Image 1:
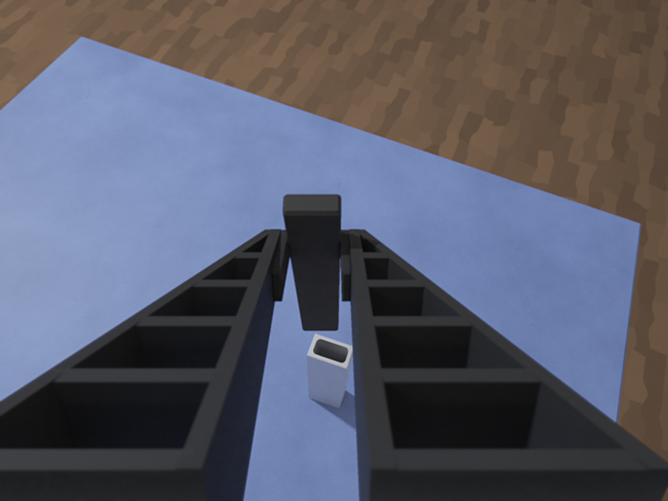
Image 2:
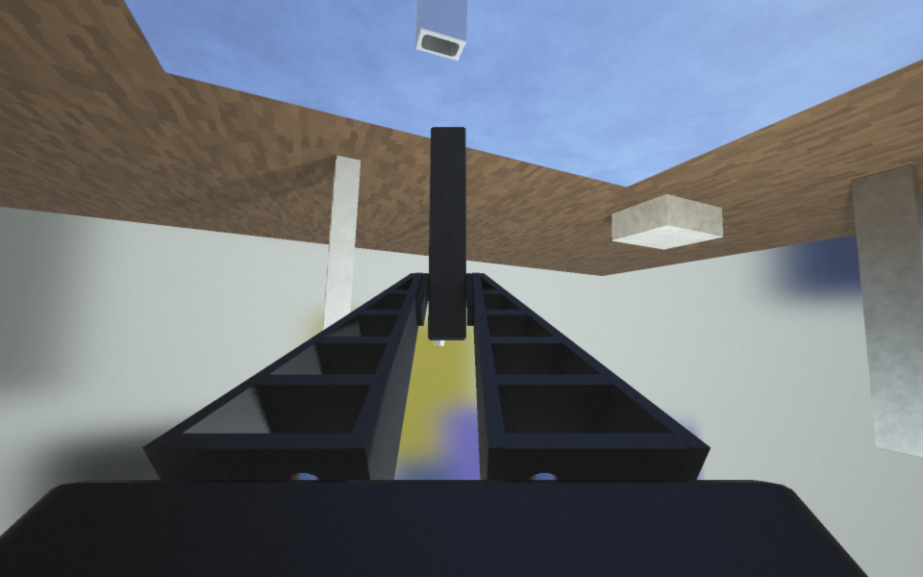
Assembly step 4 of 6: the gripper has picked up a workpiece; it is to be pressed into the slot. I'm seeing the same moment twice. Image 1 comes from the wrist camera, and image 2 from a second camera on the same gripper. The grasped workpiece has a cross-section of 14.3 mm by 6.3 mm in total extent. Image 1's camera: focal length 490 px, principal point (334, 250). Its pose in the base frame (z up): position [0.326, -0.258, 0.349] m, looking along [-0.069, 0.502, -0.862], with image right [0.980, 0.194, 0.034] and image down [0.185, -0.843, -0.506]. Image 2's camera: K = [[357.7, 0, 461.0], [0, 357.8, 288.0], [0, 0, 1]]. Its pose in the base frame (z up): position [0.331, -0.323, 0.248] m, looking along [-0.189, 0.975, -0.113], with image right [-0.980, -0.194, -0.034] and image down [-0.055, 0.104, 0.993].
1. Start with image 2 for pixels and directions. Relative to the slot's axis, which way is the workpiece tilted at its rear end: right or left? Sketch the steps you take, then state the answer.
Tip at (448, 130)
50 mm back along its center line: (447, 248)
If it were straight, that would be at (443, 249)
The difference has a component of 4.0 px right
At about 2.55 px/mm, that's 4.0 / 2.55 = 1.6 mm
Its rear end leans asin(1.6 / 50) = 2° that way, so its tip points left
Final answer: Right
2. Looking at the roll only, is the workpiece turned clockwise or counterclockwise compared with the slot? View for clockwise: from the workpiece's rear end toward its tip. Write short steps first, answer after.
Across its tip, its midline runs from (433, 130) to (463, 130)
Matched to the slot, that would run from (433, 127) to (463, 132)
So it's rolled about 19° counterclockwise
Final answer: Counterclockwise
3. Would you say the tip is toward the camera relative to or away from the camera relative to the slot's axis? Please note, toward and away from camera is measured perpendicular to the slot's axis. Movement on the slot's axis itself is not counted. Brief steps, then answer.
Image 2: tip at (448, 130), slot at (440, 45)
Image 1: tip at (320, 324), slot at (330, 350)
Let g be the gap along the axis, d the offset away from image 2's camera, and s the offset to the right in image 2
s ≈ 5.0 mm
In image 2 it looks 28.3 mm out along the axis: 0.76 g + 0.65 d - 0.01 s = 28.3
In image 1 it looks 10.0 mm out along the axis: 0.32 g + 0.95 d = 10.0
Solving: g = 39.8 mm, d = -2.9 mm
Final answer: Toward
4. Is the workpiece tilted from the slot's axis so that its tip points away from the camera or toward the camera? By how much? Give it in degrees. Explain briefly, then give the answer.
If it were straight, the workpiece would be seen about 60° from end-on
It's seen about 58° from end-on
Its rear end leans 60 - 58 = 2° toward the camera, so its tip points away from the camera
Final answer: 2° away
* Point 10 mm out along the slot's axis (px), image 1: (331, 343)
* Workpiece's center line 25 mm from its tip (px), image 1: (318, 299)
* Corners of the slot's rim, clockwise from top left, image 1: (317, 337), (349, 348), (344, 364), (311, 353)
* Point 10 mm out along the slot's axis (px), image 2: (439, 67)
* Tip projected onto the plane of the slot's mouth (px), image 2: (452, 41)
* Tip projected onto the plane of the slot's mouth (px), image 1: (319, 356)
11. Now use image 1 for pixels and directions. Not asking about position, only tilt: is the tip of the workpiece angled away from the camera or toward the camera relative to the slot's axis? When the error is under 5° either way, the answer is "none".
none
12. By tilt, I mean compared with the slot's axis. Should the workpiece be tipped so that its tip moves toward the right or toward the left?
Its tip should move toward the left.
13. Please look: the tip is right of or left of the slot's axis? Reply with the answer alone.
Left
